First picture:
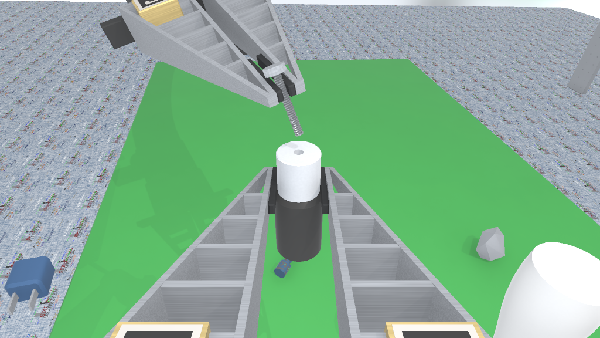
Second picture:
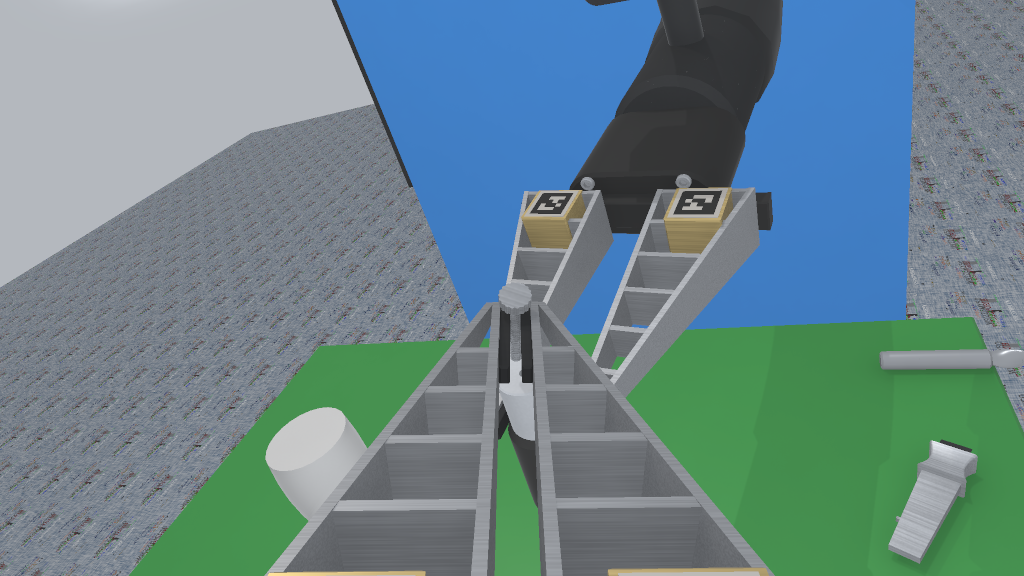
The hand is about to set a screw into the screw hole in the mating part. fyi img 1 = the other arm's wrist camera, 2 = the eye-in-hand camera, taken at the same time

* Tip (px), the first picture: (299, 134)
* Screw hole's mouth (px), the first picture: (298, 152)
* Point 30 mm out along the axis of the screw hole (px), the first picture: (298, 66)
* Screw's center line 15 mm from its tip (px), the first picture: (283, 92)
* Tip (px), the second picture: (516, 356)
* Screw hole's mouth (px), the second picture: (525, 372)
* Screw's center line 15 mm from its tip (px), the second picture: (515, 320)
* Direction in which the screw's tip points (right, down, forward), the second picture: [0.01, 0.63, 0.77]
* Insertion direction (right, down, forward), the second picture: [0.25, 0.81, 0.53]
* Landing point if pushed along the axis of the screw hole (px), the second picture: (522, 375)
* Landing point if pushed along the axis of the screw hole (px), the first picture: (299, 150)

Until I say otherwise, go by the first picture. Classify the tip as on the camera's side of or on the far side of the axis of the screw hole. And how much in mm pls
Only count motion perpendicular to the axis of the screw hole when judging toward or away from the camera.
1.3 mm to the far side

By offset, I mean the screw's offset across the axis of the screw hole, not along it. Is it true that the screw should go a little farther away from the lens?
No

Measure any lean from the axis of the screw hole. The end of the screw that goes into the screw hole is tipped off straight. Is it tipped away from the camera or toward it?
toward

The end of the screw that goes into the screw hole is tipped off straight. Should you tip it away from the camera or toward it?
away

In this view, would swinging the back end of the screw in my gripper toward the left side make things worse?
Yes

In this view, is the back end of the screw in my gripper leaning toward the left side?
Yes

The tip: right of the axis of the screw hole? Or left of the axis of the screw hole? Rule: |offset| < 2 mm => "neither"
neither

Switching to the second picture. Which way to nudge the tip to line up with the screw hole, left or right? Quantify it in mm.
1.0 mm right
